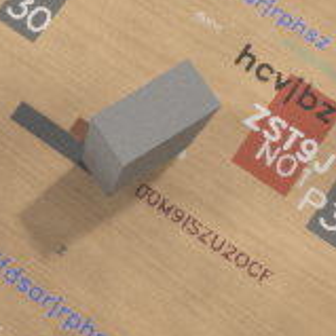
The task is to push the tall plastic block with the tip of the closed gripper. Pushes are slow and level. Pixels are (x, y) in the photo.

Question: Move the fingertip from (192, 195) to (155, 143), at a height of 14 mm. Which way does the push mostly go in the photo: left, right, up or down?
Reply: up

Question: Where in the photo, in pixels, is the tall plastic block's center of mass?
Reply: (144, 134)

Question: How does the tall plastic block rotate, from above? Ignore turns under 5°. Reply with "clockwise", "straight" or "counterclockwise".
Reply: counterclockwise
